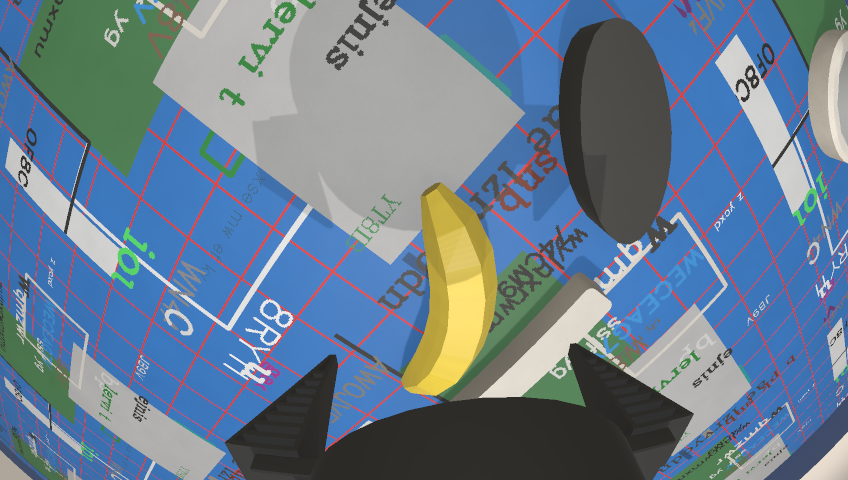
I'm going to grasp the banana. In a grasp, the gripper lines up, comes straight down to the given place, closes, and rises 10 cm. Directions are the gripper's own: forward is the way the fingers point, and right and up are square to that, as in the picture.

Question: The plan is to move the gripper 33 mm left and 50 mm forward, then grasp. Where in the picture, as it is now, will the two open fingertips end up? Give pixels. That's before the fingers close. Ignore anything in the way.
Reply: [290, 293] and [468, 288]

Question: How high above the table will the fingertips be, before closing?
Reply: 7 mm

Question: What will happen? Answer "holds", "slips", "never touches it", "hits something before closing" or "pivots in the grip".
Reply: hits something before closing
